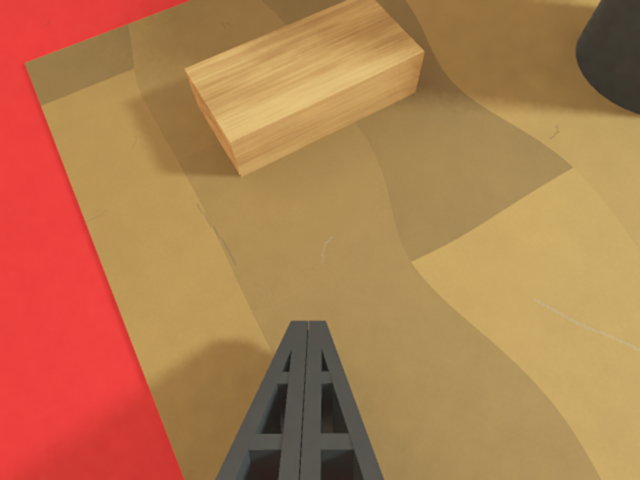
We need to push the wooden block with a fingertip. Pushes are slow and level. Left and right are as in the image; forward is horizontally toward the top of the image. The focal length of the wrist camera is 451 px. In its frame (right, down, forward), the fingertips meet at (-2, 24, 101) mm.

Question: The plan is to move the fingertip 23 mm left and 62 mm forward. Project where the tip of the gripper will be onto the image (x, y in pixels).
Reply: (229, 127)

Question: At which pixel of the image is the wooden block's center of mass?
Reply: (306, 81)

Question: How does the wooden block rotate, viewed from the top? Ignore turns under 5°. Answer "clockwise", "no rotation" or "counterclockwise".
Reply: clockwise

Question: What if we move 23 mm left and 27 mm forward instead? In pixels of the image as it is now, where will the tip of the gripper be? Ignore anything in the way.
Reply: (220, 238)

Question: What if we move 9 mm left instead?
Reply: (270, 345)
